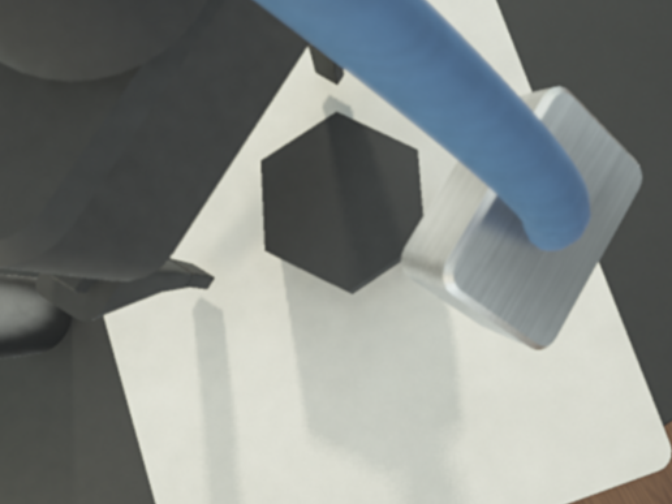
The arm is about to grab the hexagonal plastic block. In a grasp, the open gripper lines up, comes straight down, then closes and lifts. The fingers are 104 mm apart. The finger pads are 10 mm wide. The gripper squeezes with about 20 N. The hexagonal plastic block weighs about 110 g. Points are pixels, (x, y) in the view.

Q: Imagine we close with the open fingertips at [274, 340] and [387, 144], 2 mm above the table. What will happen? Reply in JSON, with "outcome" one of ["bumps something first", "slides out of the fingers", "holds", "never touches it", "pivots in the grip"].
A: {"outcome": "holds"}
